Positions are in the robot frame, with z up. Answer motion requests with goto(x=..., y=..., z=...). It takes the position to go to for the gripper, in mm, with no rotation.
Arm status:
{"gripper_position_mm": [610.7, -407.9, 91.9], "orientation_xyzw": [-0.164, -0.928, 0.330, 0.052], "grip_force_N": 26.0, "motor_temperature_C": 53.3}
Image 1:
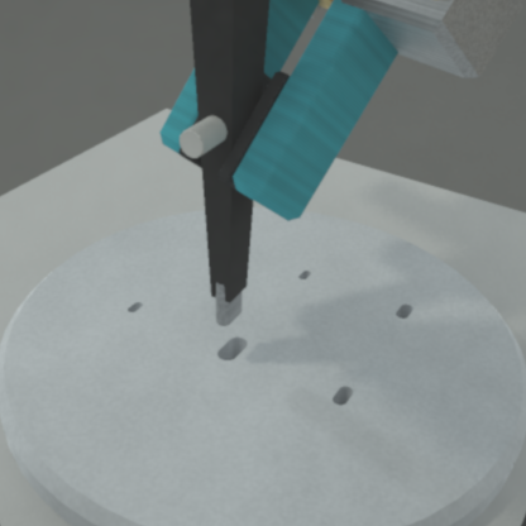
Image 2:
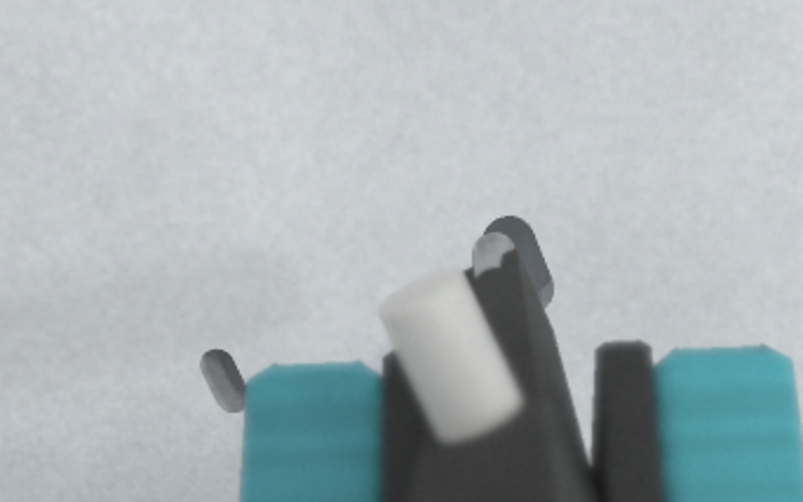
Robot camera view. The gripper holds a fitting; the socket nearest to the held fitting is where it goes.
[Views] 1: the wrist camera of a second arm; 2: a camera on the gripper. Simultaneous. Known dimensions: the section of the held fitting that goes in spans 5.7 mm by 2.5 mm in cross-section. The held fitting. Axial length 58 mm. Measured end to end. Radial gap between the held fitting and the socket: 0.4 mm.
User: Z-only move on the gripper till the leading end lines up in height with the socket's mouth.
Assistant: goto(x=610.7, y=-407.9, z=84.0)
